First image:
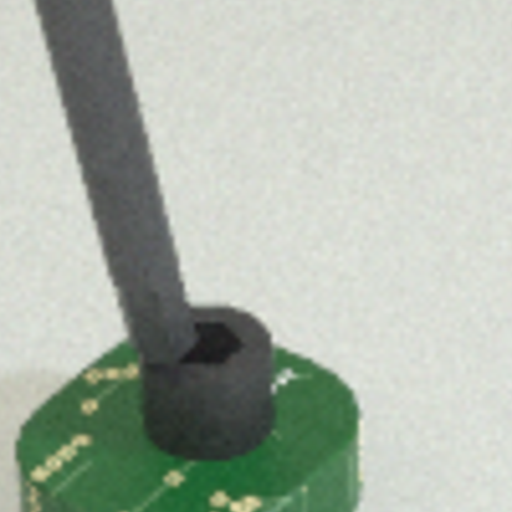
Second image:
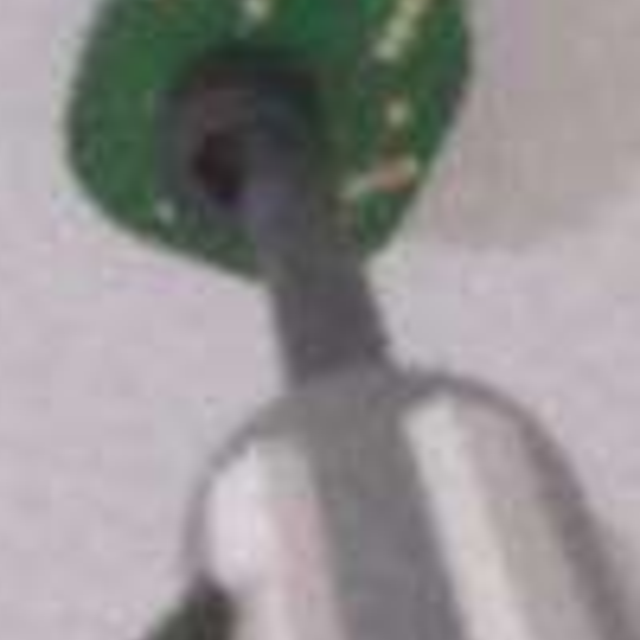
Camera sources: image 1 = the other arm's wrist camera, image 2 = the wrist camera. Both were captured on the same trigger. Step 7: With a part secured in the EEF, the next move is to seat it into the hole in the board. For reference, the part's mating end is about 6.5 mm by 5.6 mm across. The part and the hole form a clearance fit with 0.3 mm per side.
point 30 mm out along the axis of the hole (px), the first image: (190, 66)
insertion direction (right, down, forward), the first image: [0.07, 0.87, 0.49]
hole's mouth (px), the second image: (237, 166)
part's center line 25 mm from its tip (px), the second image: (310, 255)
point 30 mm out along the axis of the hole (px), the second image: (216, 374)
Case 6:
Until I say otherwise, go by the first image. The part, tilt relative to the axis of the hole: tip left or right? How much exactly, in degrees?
8° right
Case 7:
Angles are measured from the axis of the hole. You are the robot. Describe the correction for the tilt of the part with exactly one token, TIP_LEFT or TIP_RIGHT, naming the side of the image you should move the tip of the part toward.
TIP_LEFT
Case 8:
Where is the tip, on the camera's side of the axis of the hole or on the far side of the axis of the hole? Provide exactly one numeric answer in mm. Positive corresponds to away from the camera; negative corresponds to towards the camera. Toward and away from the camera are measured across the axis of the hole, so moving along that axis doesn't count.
-1.0
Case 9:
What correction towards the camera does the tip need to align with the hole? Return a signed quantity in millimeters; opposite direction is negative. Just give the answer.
-1.0
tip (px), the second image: (283, 147)
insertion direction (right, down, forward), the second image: [0.04, -0.41, 0.91]
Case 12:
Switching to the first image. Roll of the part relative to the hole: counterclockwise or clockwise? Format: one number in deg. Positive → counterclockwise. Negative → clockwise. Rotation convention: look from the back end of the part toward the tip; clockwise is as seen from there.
-2
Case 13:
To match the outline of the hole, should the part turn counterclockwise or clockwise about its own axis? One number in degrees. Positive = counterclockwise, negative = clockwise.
2
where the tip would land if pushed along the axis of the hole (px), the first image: (164, 352)
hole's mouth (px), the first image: (205, 343)
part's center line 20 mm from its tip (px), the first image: (121, 183)
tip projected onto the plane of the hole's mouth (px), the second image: (283, 141)
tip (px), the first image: (163, 343)
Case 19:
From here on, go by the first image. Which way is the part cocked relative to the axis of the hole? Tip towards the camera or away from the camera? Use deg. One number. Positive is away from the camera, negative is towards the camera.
8
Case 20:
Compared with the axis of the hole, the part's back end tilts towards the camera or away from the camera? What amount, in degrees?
8° towards
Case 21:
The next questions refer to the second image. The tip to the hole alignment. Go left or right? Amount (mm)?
3.1 mm left
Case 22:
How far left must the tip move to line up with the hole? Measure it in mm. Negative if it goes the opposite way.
3.1
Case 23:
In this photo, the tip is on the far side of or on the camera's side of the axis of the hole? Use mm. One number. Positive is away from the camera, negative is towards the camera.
-2.3
